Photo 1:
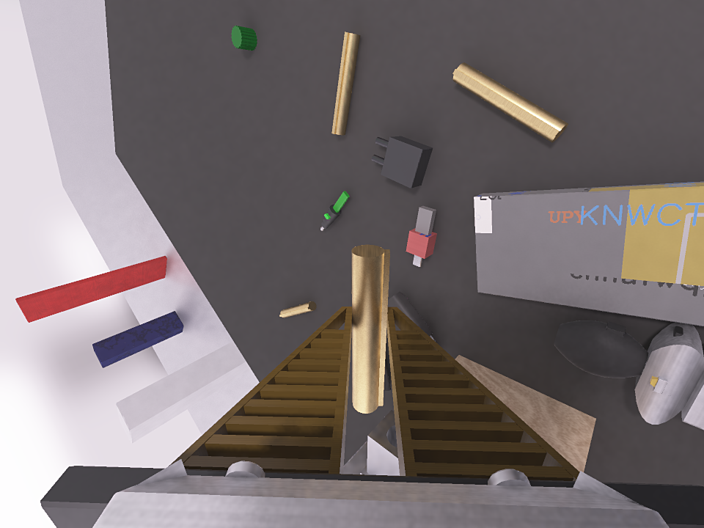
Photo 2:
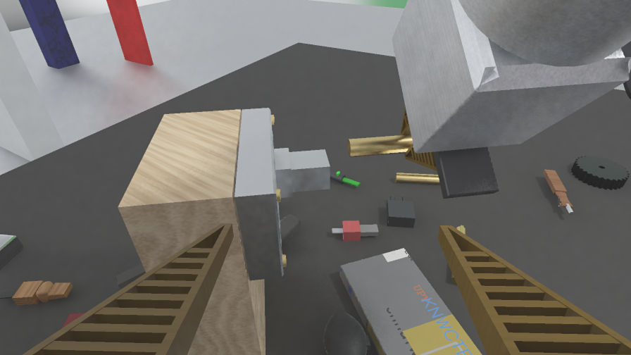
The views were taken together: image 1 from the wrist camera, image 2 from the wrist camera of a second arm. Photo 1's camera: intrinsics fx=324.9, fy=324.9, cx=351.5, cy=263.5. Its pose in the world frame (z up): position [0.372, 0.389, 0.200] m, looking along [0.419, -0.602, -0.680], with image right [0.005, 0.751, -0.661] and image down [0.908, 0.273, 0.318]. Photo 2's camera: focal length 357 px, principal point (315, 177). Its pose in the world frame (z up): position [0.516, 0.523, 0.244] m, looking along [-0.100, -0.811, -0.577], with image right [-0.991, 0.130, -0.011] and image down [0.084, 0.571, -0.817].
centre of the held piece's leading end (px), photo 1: (365, 402)
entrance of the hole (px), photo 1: (399, 436)
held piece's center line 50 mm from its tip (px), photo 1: (367, 286)
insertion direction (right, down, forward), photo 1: [0.01, 0.91, 0.42]
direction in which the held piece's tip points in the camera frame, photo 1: [0.01, 0.91, 0.42]
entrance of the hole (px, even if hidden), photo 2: (327, 168)
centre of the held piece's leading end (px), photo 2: (348, 147)
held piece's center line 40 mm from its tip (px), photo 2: (410, 142)
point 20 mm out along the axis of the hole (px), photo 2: (359, 166)
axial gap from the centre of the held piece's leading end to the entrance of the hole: 1.56 cm
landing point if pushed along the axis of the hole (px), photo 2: (324, 148)
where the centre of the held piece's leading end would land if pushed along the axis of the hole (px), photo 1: (365, 431)
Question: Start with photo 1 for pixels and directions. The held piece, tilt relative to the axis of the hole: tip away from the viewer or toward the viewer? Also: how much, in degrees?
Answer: 0.0°
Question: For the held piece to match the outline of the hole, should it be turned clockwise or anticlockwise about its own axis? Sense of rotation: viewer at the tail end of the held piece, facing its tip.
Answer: clockwise
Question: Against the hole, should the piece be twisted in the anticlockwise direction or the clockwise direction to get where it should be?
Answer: clockwise
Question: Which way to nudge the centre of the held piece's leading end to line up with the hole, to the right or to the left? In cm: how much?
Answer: right, 1.38 cm
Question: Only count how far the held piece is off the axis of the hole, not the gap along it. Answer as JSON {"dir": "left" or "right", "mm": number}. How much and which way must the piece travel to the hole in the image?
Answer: {"dir": "right", "mm": 13.8}
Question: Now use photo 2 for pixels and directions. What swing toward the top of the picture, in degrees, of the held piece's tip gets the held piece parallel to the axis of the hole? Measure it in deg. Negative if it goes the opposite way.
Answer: 0.0
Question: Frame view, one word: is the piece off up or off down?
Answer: up
